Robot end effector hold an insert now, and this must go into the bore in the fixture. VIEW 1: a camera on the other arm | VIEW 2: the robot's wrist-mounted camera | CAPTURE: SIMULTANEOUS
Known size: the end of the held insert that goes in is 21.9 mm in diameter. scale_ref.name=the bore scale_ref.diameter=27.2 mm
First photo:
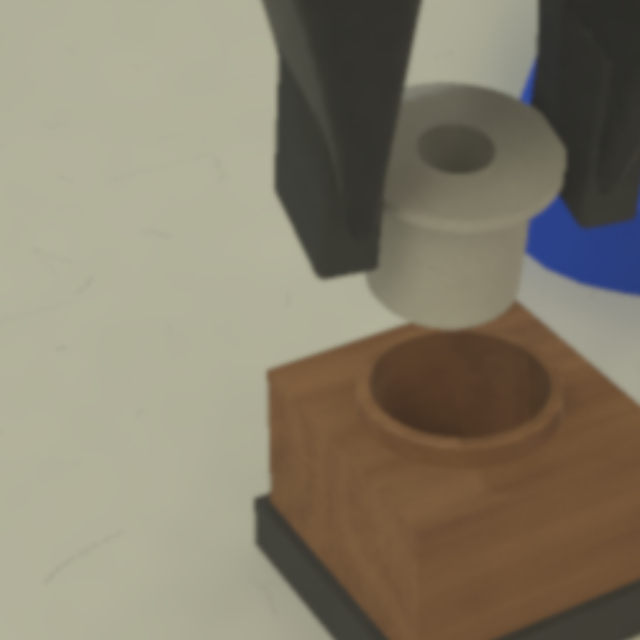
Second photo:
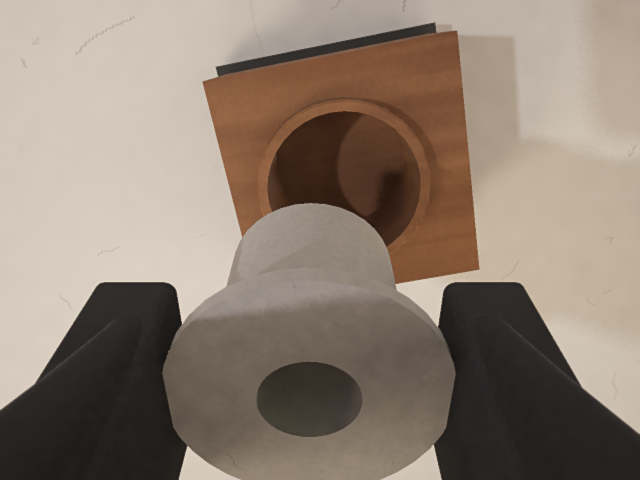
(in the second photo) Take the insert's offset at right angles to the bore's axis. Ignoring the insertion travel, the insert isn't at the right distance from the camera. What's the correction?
Bring it closer to the camera.
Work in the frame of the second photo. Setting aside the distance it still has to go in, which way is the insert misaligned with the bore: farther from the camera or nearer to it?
Farther
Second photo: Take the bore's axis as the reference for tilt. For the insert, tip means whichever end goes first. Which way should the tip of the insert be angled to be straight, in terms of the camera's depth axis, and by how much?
Away from the camera, 10°
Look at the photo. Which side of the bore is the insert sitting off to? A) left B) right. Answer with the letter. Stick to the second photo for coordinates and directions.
A
